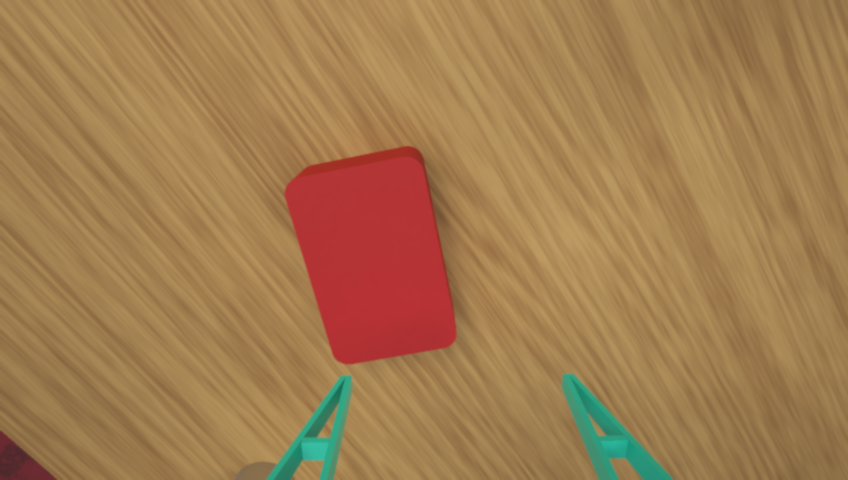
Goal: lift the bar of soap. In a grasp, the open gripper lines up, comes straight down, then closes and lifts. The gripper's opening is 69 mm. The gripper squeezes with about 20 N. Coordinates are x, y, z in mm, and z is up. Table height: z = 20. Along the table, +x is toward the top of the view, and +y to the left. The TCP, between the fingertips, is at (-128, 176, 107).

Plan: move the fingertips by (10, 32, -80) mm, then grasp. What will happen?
It's held firmly, and lifts cleanly.
